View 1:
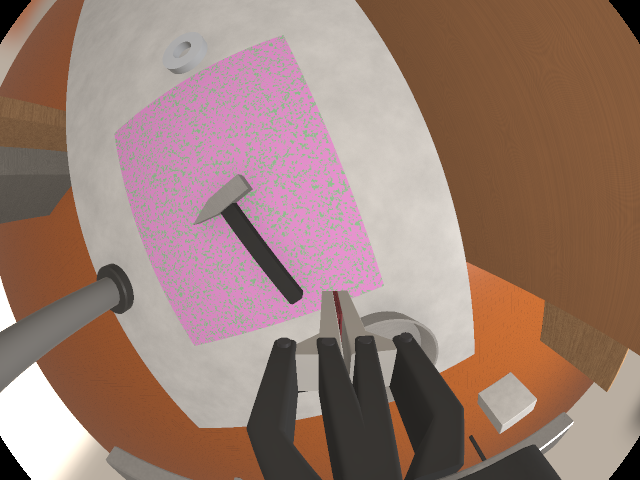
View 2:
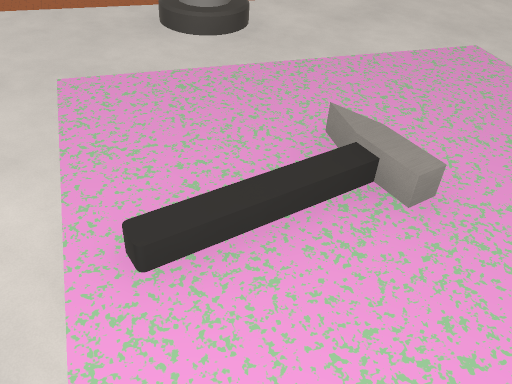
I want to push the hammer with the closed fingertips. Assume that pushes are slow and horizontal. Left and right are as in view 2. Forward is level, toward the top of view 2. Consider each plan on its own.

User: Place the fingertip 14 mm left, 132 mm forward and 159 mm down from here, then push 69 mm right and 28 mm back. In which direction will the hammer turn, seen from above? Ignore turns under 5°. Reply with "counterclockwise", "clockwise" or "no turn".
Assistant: counterclockwise

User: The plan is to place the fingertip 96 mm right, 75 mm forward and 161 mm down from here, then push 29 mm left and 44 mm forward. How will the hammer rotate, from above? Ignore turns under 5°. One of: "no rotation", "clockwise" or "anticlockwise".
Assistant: anticlockwise

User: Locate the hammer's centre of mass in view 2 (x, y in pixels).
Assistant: [372, 159]

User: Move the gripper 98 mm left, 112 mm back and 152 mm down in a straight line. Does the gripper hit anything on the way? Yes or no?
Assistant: Yes

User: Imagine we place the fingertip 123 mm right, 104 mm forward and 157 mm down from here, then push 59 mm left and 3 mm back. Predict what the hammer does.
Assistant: It slides, and turns clockwise by about 35° (seen from above).

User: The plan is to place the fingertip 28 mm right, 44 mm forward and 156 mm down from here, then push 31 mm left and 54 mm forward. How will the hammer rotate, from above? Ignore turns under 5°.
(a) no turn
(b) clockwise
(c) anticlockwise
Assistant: b

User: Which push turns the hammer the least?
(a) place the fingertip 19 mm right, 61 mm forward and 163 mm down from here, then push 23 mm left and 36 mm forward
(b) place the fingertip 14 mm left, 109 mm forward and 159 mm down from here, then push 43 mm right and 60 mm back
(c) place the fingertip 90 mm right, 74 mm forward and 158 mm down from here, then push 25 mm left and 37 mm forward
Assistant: (c)

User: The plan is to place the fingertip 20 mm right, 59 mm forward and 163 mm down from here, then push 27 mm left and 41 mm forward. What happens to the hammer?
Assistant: It slides, and turns clockwise by about 30° (seen from above).

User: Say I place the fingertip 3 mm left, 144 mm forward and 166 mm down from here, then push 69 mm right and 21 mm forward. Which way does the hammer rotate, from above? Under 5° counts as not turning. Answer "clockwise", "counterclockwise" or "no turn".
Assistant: clockwise
